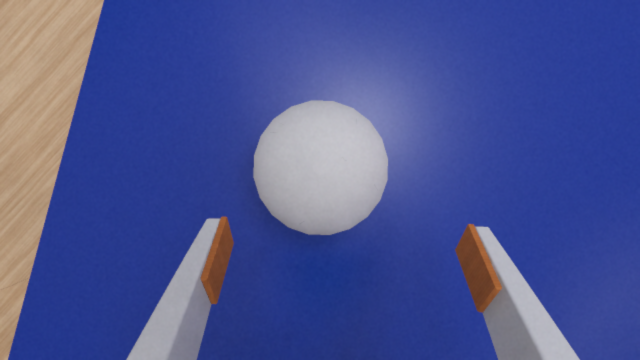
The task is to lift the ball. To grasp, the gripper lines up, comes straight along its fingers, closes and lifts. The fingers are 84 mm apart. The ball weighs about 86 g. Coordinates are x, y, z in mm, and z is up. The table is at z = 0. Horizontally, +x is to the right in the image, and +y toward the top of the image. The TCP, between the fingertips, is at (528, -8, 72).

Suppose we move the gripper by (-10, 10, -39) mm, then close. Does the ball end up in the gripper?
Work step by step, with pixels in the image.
Open fingertips: (232, 194) and (404, 200)
Their height above the table: 33 mm
Way in: clear.
The fingers overlap it by 22 mm from their tips.
Width at the pads: 59 mm
Once gripped, the pads press on it about 20° from head-on.
Weight: about 86 g
Center of mass: (320, 168)
The pads can hold that.
Answer: Yes

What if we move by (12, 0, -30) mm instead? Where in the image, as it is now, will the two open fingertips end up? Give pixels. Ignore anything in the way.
(274, 217) and (457, 223)
